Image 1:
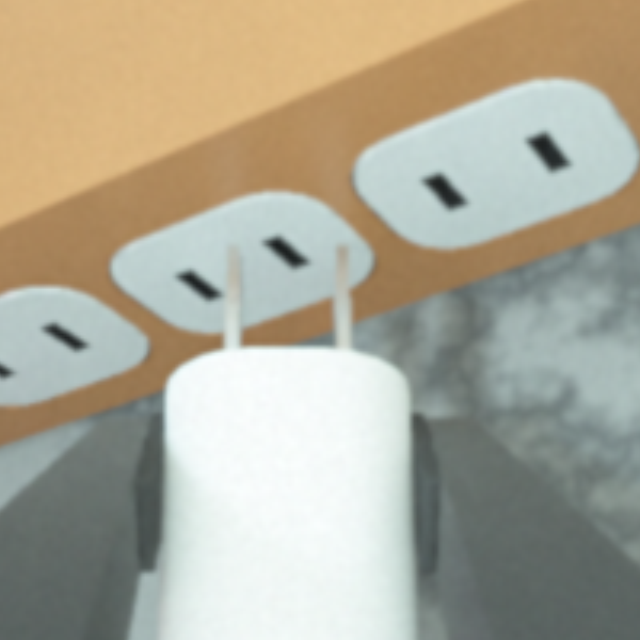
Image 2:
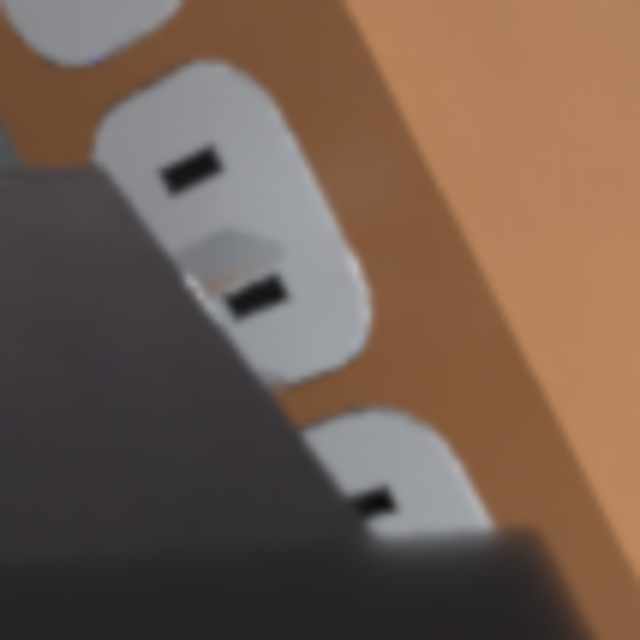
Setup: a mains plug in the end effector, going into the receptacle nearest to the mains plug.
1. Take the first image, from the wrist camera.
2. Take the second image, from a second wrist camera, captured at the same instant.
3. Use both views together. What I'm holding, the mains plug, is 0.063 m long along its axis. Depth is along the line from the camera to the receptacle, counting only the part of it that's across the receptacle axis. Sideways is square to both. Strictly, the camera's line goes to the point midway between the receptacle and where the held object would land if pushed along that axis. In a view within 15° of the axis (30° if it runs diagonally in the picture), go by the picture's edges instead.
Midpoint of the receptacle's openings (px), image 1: [242, 269]
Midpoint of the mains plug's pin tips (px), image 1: [287, 257]
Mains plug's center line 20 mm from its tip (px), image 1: [287, 407]
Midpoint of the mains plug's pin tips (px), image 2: [258, 307]
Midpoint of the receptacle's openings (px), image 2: [223, 234]
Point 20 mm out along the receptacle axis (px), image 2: [80, 319]
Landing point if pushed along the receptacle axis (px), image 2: [267, 301]
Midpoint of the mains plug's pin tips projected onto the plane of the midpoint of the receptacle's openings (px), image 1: [287, 246]
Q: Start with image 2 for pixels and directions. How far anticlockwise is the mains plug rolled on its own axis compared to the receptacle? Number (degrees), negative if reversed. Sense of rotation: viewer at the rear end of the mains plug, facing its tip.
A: -32
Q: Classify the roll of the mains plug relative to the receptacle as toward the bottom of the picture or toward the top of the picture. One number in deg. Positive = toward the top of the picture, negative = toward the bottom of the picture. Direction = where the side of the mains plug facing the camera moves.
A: -32
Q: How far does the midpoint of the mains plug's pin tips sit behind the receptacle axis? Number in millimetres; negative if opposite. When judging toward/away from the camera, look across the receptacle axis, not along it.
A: 0
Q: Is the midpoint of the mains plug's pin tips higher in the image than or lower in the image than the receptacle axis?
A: Lower
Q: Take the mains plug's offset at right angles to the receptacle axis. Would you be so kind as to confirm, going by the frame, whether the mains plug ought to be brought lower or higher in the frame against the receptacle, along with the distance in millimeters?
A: Higher, 7 mm
